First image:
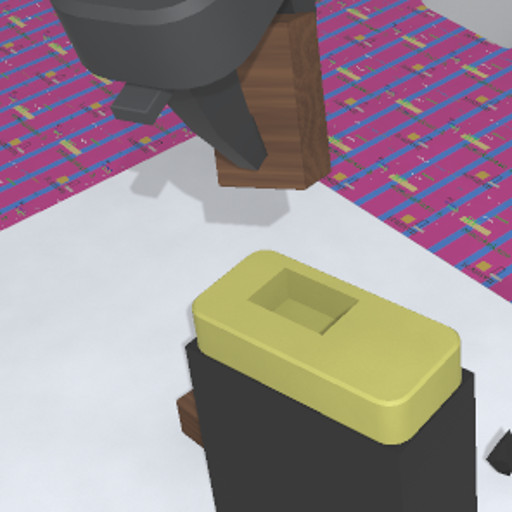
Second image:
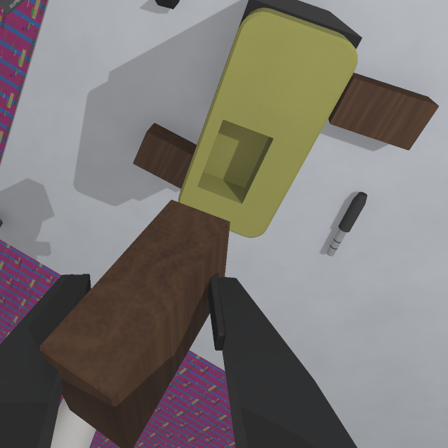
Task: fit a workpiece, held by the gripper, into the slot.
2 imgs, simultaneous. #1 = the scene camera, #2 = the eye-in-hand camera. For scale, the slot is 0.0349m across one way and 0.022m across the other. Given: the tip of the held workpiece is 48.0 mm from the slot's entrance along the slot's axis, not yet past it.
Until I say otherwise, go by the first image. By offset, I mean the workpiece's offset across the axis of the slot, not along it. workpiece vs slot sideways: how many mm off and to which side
5 mm, left
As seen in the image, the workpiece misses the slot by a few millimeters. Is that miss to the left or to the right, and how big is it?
To the left, 5 mm
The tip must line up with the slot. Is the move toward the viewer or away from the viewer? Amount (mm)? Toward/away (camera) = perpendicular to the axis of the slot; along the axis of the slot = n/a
Toward, 8 mm
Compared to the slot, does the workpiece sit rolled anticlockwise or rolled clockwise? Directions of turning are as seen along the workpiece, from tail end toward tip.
Anticlockwise
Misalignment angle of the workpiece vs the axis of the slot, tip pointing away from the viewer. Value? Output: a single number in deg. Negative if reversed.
-19
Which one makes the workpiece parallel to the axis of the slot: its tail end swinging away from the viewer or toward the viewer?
Toward
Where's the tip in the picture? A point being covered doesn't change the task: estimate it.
[275, 179]
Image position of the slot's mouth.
[302, 300]
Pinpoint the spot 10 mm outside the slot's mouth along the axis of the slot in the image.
[300, 278]
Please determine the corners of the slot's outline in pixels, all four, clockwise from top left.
[246, 299], [285, 267], [359, 300], [322, 335]
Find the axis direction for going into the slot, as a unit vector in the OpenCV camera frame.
[0.06, 0.82, 0.57]
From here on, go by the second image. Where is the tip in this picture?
[199, 245]
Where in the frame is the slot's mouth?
[233, 164]
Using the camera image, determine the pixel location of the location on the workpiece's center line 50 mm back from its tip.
[104, 380]
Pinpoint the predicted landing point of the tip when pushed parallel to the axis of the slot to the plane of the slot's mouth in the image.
[219, 178]
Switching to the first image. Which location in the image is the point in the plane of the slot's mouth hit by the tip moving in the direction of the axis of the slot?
[288, 287]
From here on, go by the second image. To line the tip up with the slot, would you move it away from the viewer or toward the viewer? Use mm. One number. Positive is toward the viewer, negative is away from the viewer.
9
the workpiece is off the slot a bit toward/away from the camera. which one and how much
away, 9 mm
